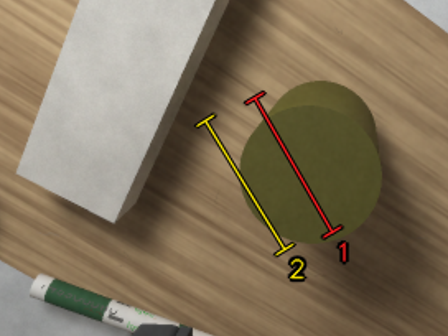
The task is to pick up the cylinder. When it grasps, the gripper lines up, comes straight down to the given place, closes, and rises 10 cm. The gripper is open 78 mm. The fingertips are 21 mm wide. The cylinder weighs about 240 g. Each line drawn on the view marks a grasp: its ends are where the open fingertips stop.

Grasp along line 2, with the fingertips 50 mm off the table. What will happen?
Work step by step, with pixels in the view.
Open fingertips: (205, 120) and (284, 249)
Way in: clear.
The fingers overlap it by 32 mm from their tips.
They meet a corner or a slope.
That's too steep for friction to hold.
Answer: It slips out as the fingers close.
